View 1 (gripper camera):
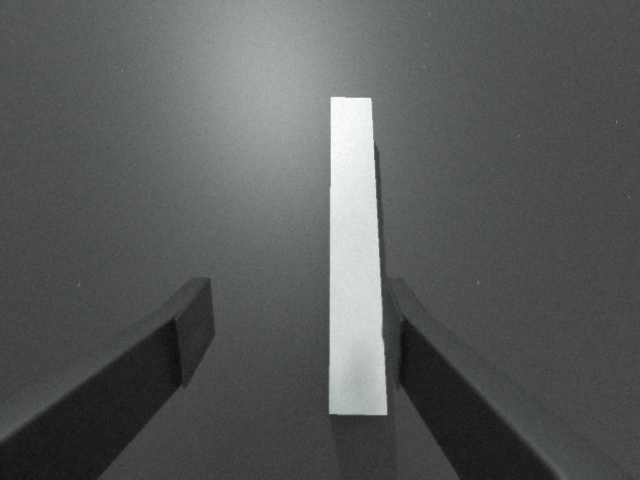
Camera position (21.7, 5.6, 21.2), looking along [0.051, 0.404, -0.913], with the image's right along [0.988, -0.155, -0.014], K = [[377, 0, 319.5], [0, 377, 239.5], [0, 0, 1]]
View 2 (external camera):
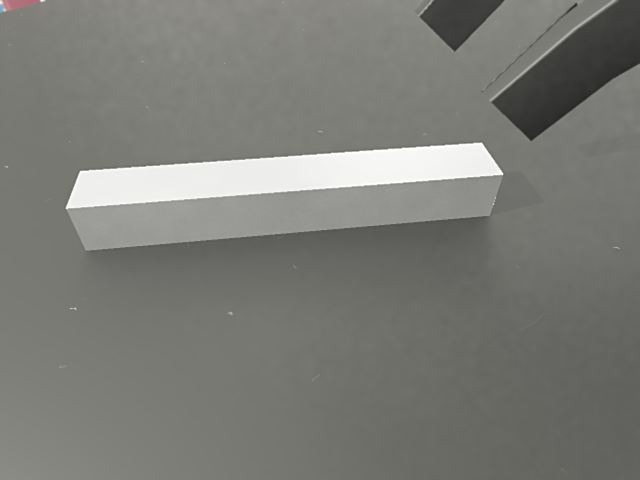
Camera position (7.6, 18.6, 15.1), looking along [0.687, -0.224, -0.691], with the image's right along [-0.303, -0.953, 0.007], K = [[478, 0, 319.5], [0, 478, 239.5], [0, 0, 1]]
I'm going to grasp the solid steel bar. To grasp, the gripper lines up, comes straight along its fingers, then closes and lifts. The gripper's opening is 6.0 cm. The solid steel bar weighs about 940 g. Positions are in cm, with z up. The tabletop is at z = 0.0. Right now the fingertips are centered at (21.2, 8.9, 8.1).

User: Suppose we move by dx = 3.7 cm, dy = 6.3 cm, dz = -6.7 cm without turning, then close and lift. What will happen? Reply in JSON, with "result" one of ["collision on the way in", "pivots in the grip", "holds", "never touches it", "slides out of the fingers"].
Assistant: {"result": "holds"}
